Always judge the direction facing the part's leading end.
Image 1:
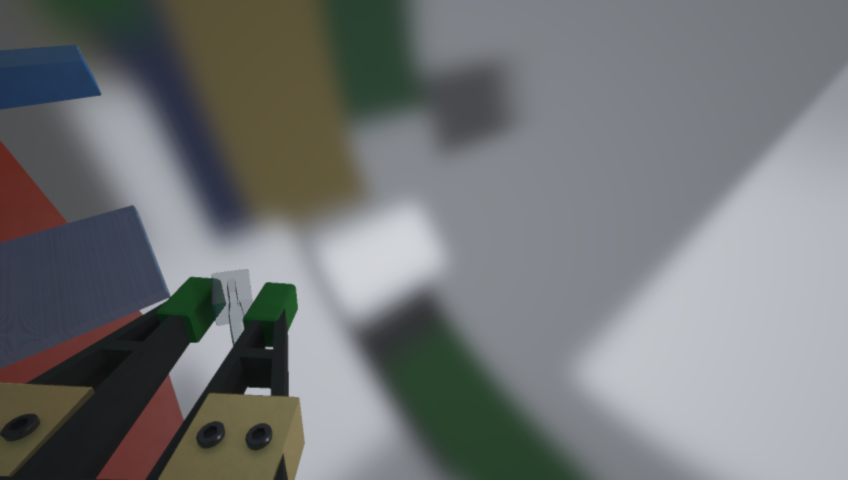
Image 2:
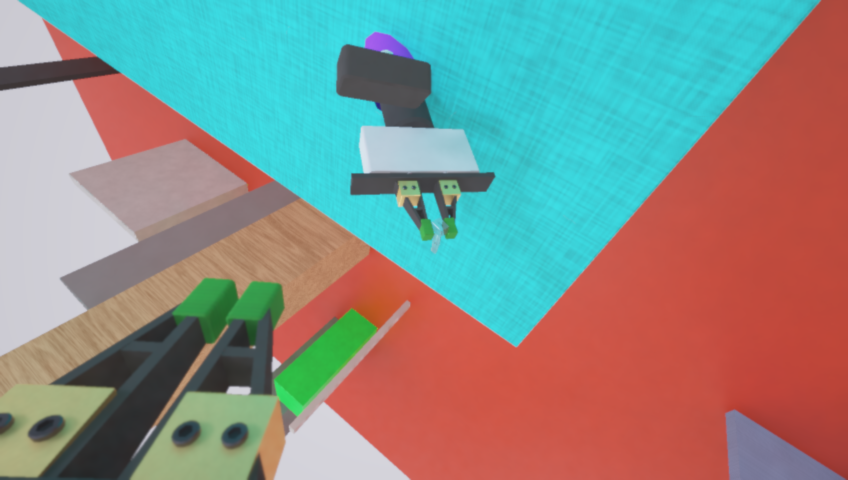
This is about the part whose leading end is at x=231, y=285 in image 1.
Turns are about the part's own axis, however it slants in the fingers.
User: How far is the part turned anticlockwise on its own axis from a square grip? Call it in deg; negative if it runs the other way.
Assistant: 25.1
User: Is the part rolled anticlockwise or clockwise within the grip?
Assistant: anticlockwise
